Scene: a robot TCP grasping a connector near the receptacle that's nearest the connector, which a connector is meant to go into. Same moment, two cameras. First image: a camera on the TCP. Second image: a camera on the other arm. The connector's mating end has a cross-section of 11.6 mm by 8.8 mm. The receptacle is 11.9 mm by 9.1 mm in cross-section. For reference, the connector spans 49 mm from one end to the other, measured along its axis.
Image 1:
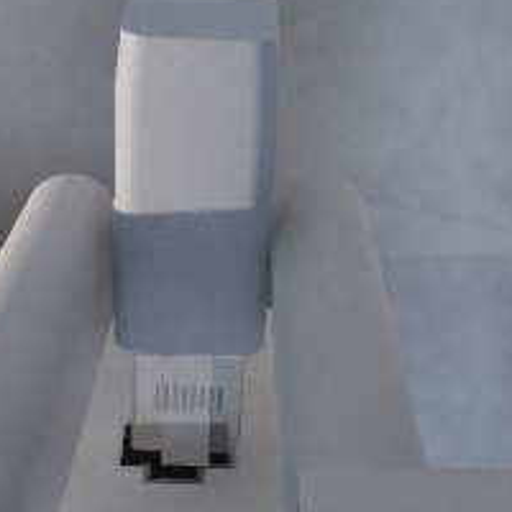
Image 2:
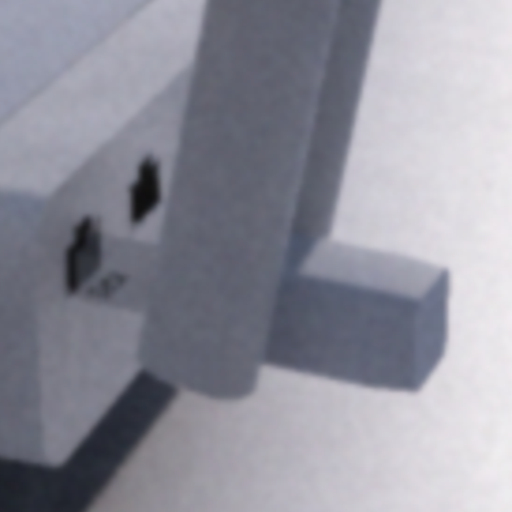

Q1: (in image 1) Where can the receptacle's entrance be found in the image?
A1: (175, 443)

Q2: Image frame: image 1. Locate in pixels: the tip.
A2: (186, 433)

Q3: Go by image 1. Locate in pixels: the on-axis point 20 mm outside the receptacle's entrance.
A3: (167, 295)

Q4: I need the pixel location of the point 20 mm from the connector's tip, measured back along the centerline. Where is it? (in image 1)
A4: (192, 279)

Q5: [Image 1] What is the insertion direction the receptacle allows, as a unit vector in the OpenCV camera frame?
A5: [0.01, 0.89, 0.46]

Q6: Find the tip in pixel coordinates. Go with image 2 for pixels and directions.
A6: (94, 259)

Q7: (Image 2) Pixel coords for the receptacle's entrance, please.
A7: (84, 258)

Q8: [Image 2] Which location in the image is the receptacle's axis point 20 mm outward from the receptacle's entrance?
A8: (218, 276)

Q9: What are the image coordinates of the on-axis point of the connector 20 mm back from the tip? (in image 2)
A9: (225, 287)

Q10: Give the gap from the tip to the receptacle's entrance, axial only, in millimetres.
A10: 2.1

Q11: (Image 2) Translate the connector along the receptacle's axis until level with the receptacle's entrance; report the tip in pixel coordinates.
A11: (80, 257)

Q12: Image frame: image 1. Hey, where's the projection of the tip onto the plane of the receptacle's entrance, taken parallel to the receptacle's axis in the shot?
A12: (187, 447)

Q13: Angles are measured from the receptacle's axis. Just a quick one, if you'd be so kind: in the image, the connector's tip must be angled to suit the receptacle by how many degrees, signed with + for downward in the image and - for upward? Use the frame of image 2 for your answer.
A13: +3.5°

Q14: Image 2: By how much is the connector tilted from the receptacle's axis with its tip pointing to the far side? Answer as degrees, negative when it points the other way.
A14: 2.5

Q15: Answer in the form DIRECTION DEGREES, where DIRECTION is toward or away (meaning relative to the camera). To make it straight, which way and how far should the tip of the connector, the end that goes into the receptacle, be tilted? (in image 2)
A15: toward 2.5

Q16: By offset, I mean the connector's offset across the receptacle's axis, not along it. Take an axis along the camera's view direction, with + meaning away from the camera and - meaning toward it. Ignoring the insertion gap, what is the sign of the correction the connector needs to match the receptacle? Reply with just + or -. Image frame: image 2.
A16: +

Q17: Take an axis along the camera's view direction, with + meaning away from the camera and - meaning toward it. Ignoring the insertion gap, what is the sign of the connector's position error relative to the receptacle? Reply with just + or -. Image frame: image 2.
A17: -

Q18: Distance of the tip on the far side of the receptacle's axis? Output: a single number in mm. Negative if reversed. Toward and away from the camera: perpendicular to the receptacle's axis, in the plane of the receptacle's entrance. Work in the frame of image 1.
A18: -0.8

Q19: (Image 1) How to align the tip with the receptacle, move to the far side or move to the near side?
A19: far side
